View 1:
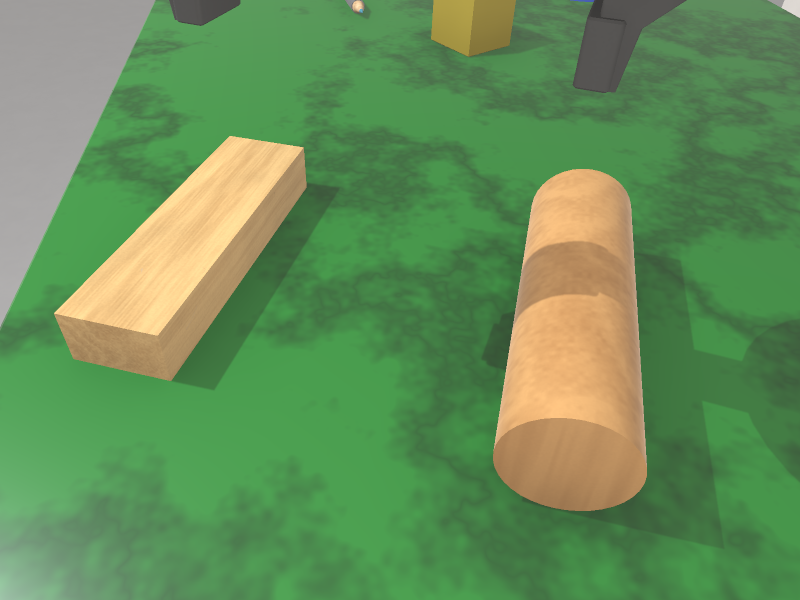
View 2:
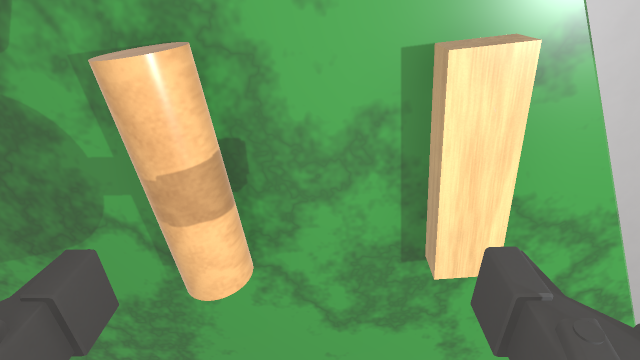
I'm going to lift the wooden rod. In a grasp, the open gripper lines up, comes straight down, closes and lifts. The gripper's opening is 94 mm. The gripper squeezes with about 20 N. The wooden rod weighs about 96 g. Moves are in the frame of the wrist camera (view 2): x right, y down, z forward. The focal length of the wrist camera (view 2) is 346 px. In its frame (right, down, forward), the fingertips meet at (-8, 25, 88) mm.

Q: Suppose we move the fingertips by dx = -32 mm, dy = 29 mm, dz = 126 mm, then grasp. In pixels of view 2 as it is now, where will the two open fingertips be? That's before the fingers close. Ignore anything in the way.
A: (180, 268) and (331, 267)

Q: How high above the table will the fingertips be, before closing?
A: 13 mm

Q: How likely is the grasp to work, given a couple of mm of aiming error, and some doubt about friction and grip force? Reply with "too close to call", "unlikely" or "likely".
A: likely

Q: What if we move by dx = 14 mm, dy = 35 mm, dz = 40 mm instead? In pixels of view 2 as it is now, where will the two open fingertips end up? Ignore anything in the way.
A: (211, 341) and (465, 341)

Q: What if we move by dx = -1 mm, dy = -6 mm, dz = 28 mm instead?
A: (157, 237) and (436, 236)

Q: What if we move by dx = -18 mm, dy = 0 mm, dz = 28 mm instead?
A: (107, 254) and (384, 253)

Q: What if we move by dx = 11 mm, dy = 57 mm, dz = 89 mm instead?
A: (234, 340) and (418, 340)

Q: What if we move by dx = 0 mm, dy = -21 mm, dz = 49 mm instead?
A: (183, 190) and (420, 188)

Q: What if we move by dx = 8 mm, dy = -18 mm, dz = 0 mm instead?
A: (139, 207) and (507, 204)

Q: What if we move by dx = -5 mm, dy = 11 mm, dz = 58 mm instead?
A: (180, 264) and (401, 263)

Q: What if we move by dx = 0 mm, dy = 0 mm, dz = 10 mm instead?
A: (131, 268) and (460, 266)
